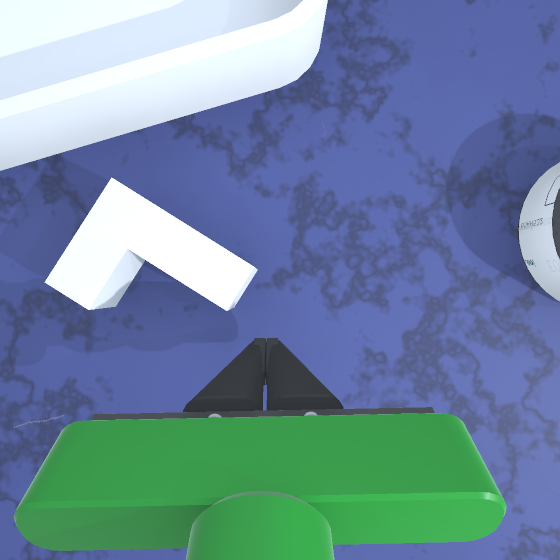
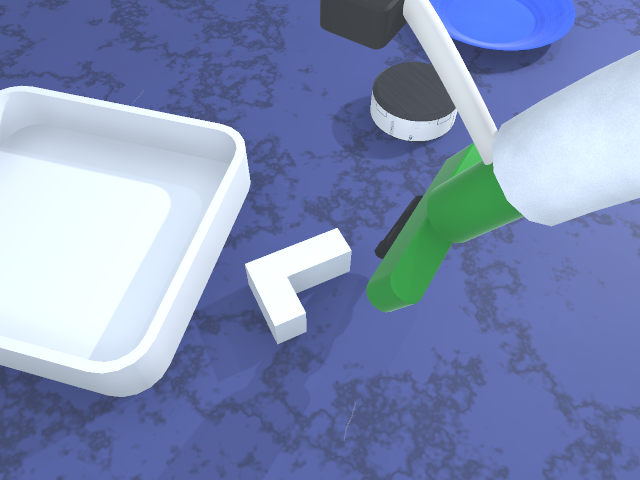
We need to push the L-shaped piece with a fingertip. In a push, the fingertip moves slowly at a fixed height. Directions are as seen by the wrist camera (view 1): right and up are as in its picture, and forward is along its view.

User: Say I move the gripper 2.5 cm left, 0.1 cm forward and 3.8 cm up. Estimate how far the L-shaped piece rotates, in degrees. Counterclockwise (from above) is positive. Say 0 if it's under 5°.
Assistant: 12

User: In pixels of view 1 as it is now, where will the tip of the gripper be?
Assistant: (215, 266)

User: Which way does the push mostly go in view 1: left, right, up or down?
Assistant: up

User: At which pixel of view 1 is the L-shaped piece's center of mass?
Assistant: (154, 253)

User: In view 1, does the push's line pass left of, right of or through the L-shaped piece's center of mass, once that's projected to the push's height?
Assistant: Right of it

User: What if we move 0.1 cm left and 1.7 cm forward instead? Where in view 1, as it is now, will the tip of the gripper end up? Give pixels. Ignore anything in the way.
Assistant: (265, 339)

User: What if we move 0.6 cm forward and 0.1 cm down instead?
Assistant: (266, 345)
